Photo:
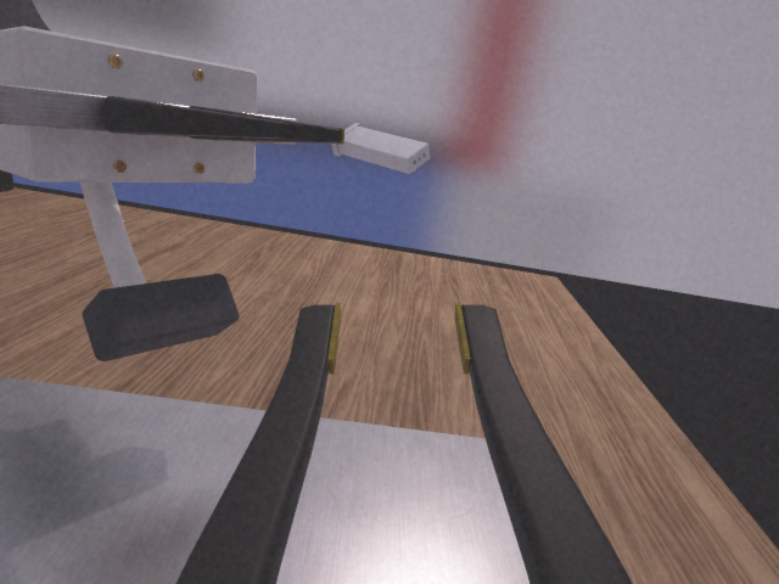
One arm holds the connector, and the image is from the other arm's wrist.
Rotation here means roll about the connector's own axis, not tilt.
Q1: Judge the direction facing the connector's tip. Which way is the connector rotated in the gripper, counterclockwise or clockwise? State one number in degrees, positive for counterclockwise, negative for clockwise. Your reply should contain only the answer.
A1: 29
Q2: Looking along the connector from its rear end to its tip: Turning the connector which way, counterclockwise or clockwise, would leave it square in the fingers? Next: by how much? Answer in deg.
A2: counterclockwise, 29°
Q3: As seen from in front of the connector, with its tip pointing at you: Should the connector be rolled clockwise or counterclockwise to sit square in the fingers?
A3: clockwise
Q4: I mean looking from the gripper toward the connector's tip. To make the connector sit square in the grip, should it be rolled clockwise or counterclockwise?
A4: counterclockwise
